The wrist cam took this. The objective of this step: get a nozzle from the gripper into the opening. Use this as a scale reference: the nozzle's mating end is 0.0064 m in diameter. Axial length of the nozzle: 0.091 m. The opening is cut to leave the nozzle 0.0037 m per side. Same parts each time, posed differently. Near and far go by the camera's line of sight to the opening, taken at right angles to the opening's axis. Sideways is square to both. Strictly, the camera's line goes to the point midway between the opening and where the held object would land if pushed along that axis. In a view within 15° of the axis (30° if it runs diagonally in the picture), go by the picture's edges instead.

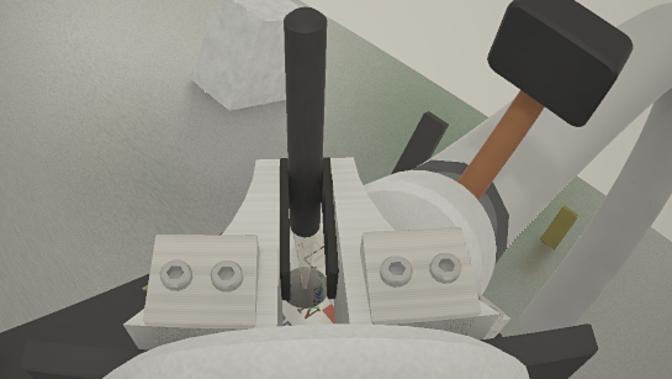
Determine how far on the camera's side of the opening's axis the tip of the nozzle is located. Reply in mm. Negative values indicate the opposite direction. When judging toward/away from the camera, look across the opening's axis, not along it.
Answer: 0.0
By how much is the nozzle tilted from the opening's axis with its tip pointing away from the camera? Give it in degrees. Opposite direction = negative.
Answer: 0
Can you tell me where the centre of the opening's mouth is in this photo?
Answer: [304, 287]
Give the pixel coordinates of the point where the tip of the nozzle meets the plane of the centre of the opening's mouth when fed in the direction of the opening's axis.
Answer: [304, 287]
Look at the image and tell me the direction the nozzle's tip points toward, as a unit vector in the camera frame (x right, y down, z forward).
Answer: [0.01, 0.74, 0.67]

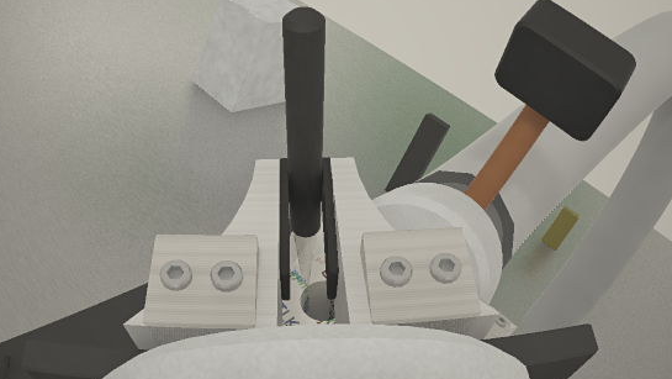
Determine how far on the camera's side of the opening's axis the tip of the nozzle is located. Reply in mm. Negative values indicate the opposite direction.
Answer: 0.4
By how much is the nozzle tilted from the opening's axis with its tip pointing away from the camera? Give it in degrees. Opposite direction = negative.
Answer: 0
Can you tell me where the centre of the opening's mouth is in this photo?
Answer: [323, 300]
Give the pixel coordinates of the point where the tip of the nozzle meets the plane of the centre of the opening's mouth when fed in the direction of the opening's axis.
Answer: [305, 301]
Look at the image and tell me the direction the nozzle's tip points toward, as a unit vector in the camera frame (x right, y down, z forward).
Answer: [0.02, 0.74, 0.67]

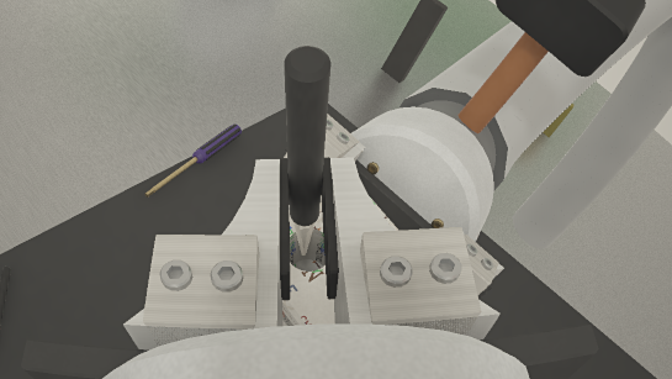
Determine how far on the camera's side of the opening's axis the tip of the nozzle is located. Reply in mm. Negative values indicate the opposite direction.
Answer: 1.5
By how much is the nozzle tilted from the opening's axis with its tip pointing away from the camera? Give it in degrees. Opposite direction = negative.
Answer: 0
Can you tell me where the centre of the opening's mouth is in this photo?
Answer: [308, 249]
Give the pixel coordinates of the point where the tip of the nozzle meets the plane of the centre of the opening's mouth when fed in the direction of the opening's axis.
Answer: [303, 253]
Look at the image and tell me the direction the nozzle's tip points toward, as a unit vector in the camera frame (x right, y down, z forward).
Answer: [0.00, 0.57, 0.82]

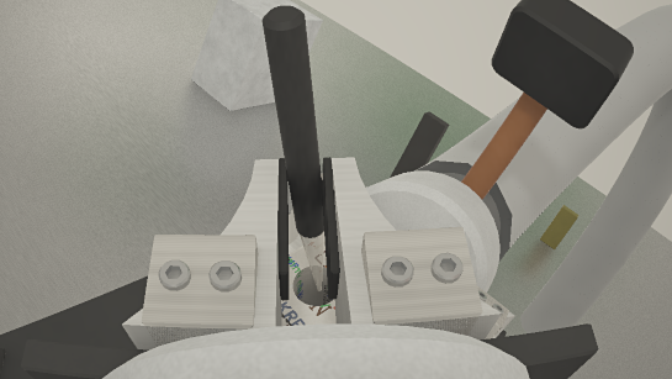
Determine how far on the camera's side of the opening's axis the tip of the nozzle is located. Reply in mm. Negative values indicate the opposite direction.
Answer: 3.4
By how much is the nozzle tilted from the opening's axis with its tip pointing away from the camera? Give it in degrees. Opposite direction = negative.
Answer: -1
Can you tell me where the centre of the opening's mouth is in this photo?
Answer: [316, 285]
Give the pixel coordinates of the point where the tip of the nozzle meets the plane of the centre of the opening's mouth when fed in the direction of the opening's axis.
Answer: [319, 295]
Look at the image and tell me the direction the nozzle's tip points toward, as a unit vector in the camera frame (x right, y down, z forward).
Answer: [0.10, 0.75, 0.65]

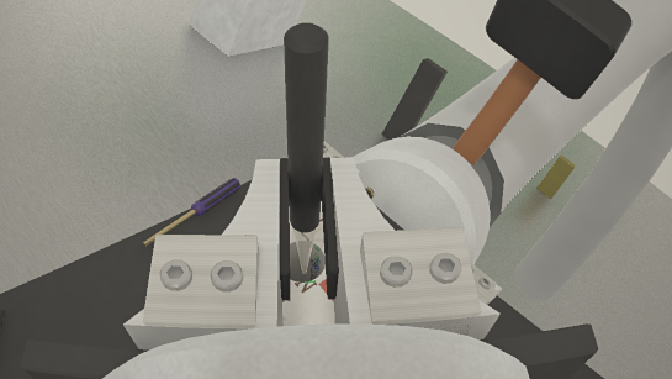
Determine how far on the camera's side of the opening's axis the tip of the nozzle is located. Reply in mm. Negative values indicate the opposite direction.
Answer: 3.9
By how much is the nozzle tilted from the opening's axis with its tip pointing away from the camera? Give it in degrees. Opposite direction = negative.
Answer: 0
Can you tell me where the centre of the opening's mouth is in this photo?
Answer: [302, 261]
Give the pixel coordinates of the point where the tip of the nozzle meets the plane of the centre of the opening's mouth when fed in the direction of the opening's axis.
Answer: [304, 273]
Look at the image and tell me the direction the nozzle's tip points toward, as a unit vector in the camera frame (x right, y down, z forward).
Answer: [0.01, 0.67, 0.74]

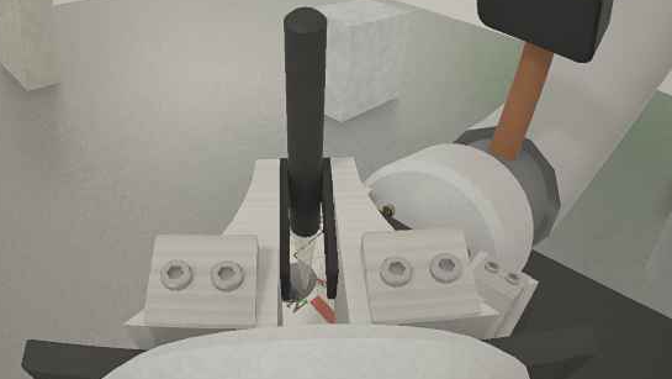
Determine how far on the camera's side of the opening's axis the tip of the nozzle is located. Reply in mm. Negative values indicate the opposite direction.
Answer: 5.1
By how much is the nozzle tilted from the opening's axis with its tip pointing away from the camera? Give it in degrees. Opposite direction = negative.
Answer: 10
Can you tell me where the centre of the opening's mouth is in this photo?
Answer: [293, 282]
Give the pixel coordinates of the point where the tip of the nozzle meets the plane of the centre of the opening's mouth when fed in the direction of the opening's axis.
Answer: [307, 290]
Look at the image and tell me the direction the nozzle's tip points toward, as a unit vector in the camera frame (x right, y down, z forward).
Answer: [0.01, 0.74, 0.67]

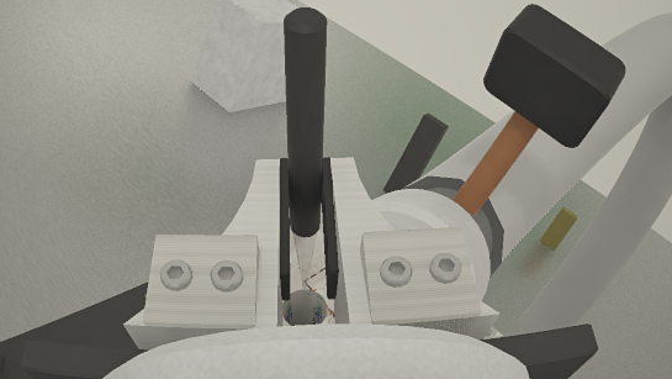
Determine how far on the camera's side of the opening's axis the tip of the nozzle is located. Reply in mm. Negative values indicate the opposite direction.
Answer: -1.9
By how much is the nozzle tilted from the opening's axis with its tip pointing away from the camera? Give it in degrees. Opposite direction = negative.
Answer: 0
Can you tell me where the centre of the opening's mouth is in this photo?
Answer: [304, 309]
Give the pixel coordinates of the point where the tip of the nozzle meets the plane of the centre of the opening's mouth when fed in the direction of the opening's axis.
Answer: [304, 303]
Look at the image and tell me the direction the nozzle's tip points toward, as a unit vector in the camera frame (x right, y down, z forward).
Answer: [0.01, 0.74, 0.67]

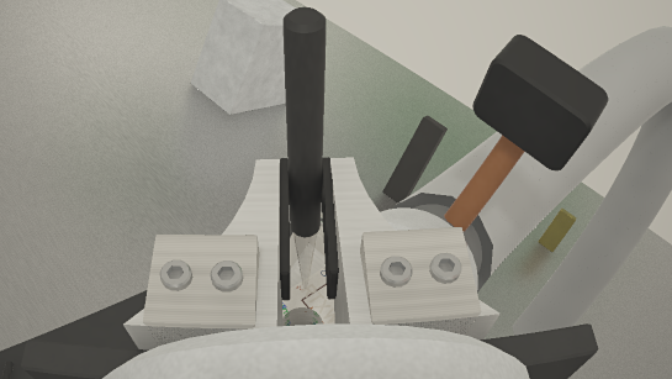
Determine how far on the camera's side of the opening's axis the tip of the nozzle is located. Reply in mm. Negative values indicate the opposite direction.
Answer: 0.4
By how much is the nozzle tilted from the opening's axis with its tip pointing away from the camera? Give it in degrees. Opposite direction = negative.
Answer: 0
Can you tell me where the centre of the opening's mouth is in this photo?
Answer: [302, 325]
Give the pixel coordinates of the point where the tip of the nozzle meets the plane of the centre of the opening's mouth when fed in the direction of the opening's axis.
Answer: [305, 326]
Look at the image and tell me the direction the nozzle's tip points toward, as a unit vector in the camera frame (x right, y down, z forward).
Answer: [0.01, 0.74, 0.67]
